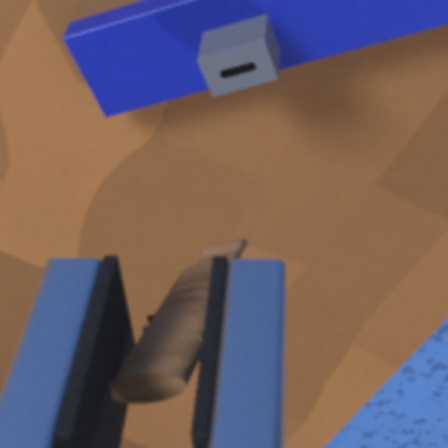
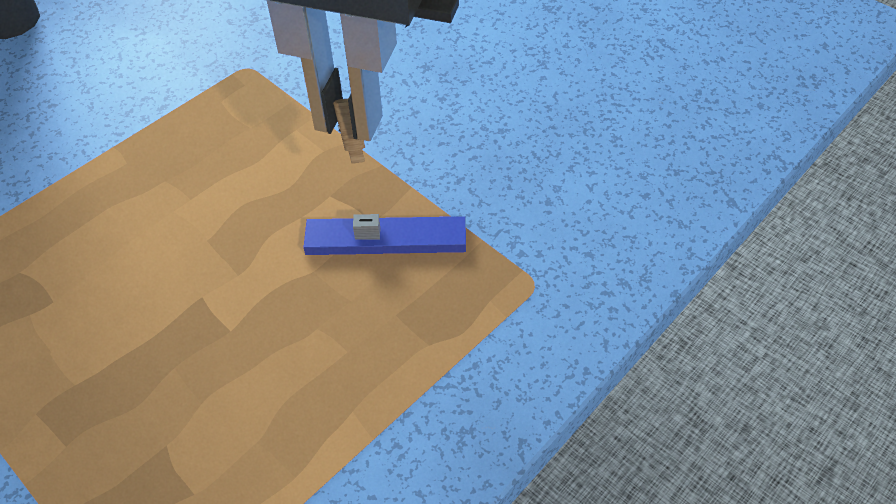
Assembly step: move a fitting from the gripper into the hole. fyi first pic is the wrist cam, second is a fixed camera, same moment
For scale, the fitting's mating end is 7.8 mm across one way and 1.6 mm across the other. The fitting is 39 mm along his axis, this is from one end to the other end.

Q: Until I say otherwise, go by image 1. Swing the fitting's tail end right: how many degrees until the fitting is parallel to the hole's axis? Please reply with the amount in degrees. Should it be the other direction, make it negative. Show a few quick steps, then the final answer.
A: Tip at (227, 245)
30 mm back along its center line: (168, 348)
If it were straight, that would be at (211, 385)
The difference has a component of 46.7 px left
At about 7.12 px/mm, that's 46.7 / 7.12 = 6.6 mm
Its tail end leans asin(6.6 / 30) = 13° that way, so its tip points right
Final answer: 13

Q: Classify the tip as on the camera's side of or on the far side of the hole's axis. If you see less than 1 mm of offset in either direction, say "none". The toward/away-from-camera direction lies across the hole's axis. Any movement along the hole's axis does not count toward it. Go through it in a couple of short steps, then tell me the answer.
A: Image 1: tip at (227, 245), hole at (238, 70)
Image 2: tip at (358, 162), hole at (365, 220)
Let g be the gap along the axis, d the offset away from image 1's camera, and s the offset to the right in image 1
s ≈ 1.8 mm
In image 1 it looks 29.2 mm out along the axis: 0.5 g + 0.87 d - 0.01 s = 29.2
In image 2 it looks 32.9 mm out along the axis: 0.63 g - 0.64 d - 0.44 s = 32.9
Solving: g = 55.3 mm, d = 1.8 mm
Final answer: Far side

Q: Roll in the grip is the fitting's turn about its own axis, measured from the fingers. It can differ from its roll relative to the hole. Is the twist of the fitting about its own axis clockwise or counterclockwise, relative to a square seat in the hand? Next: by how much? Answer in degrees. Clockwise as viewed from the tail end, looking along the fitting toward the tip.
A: 19 degrees counterclockwise

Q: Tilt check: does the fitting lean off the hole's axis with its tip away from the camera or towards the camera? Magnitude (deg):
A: 11 degrees away

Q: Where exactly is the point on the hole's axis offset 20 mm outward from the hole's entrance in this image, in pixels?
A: (231, 121)

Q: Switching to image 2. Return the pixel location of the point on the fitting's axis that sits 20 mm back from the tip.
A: (350, 131)

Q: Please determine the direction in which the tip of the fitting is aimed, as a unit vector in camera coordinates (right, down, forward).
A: [0.13, 0.78, 0.61]

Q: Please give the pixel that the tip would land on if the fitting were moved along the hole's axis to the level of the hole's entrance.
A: (367, 223)

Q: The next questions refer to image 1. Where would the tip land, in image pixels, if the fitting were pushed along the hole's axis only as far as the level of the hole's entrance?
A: (245, 78)

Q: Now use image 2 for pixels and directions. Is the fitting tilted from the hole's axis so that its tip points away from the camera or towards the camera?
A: Towards

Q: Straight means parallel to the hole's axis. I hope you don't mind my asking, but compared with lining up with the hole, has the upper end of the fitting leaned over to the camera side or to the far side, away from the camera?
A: Far side

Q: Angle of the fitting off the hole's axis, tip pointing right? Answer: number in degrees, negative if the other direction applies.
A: 4

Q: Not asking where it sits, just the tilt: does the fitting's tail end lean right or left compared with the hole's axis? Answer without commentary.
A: Left
